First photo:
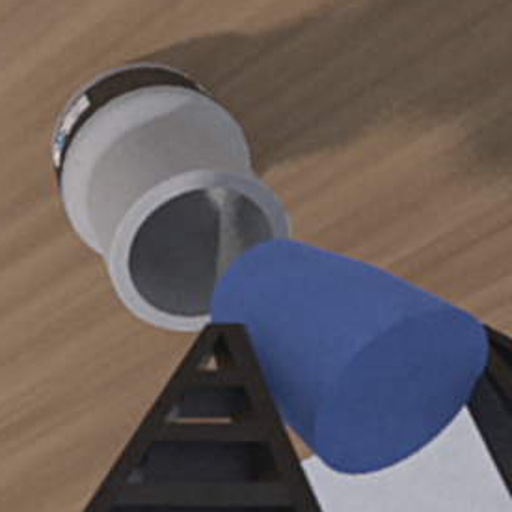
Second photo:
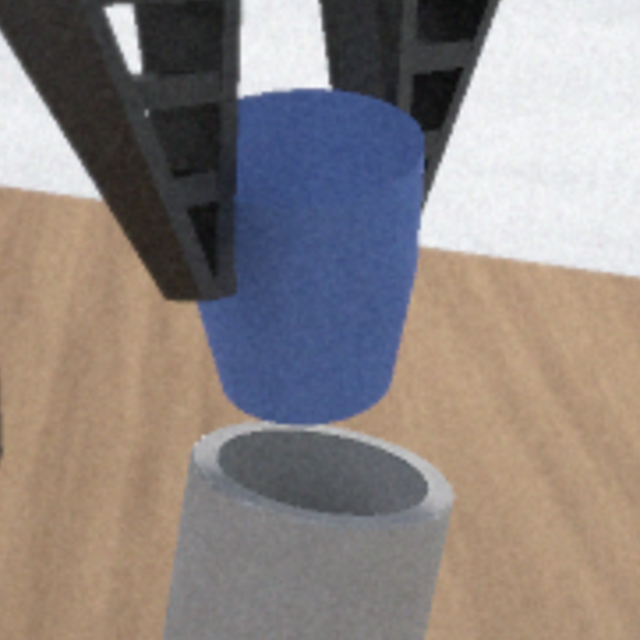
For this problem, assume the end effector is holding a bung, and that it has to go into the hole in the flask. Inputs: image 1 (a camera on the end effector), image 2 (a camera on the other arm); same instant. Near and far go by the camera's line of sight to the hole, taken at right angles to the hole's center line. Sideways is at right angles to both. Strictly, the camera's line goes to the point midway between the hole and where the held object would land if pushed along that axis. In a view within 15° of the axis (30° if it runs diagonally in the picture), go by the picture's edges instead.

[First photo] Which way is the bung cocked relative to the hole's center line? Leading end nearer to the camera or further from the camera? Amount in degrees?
Nearer, 12 degrees
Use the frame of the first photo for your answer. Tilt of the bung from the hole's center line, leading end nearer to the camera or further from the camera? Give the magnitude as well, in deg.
Nearer, 12 degrees
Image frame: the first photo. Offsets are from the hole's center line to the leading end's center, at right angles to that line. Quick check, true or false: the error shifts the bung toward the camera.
False
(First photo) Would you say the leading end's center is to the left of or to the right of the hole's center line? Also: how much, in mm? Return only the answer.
Right, 4.3 mm
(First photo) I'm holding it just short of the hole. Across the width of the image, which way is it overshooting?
To the right.
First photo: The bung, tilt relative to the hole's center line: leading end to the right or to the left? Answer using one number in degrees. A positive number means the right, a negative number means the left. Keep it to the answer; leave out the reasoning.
-14
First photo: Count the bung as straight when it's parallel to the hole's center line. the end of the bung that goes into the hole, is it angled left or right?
left
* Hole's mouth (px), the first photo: (200, 255)
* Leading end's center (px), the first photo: (262, 293)
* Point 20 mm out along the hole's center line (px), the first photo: (241, 323)
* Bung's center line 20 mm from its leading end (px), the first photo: (370, 373)
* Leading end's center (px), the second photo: (306, 376)
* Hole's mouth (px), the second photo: (322, 470)
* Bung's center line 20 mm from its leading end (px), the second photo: (299, 191)
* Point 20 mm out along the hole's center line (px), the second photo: (357, 280)
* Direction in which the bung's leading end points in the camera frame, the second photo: [0.05, 0.79, 0.61]
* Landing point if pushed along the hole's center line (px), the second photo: (288, 482)
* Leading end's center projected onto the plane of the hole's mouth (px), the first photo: (237, 257)
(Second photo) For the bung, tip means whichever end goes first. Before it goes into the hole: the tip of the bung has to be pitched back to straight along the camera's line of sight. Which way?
Toward the lens
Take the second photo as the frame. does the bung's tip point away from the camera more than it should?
yes
